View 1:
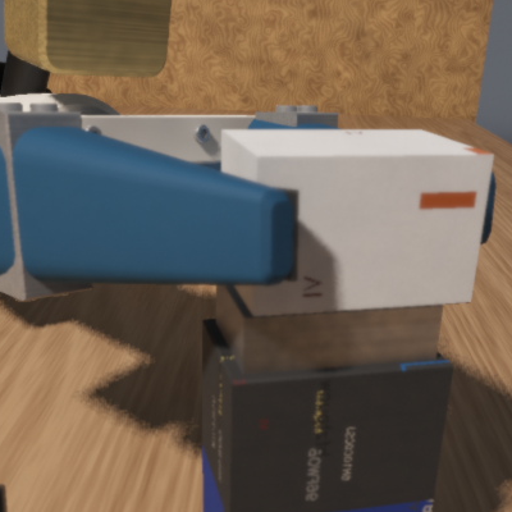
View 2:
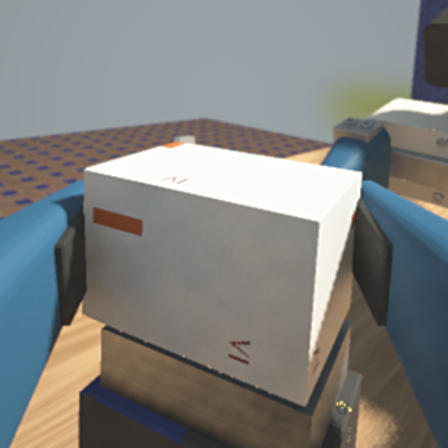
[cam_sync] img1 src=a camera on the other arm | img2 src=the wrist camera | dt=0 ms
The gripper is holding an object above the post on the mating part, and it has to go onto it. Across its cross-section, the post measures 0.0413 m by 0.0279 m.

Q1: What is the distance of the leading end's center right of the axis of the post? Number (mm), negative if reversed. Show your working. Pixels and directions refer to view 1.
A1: Leading end at (339, 283), post at (324, 288)
Gap along the axis ≈ 1.3 mm
Pushed straight on, it lands at (338, 289)
Its miss has a component of 13.8 px right
Scale that way ≈ 4.73 px/mm
Offset = 13.8 / 4.73 = 2.9 mm
So: 2.9

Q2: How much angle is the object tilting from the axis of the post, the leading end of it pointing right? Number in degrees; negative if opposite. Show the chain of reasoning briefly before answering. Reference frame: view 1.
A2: Leading end at (339, 283)
20 mm back along its center line: (346, 188)
If it were straight, that would be at (346, 188)
The difference has a component of 0.0 px right
At about 5.02 px/mm, that's 0.0 / 5.02 = 0.0 mm
Its back end leans asin(0.0 / 20) = 0° that way
So: 0

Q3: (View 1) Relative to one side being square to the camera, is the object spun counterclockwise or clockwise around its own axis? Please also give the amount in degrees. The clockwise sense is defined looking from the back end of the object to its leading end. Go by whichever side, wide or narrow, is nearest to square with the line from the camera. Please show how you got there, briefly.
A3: Across its leading end, its midline runs from (235, 289) to (435, 278)
Square to the camera, that would run from (234, 276) to (446, 290)
So it's rolled about 21° counterclockwise
So: counterclockwise, 21 degrees

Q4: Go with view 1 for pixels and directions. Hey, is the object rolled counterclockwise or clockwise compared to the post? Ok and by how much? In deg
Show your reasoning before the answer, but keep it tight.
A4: Across its leading end, its midline runs from (235, 289) to (435, 278)
Matched to the post, that would run from (235, 289) to (435, 278)
So it's rolled about 0°
So: 0 degrees

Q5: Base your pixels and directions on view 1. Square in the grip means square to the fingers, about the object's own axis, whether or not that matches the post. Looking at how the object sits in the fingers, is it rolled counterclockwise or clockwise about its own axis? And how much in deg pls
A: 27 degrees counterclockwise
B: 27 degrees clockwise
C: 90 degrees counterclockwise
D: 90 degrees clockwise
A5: B
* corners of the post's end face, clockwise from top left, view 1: (216, 272), (389, 264), (443, 306), (244, 318)
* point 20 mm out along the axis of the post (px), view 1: (331, 194)
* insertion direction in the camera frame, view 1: [-0.03, 0.91, 0.42]
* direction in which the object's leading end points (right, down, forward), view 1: [-0.03, 0.91, 0.42]
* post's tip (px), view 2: (230, 325)
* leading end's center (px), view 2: (221, 311)
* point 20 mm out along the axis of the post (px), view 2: (236, 227)
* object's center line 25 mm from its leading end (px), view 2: (227, 191)
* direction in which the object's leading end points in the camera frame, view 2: [-0.05, 0.99, 0.12]
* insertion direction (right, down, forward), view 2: [-0.05, 0.99, 0.12]
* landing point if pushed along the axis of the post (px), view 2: (221, 318)
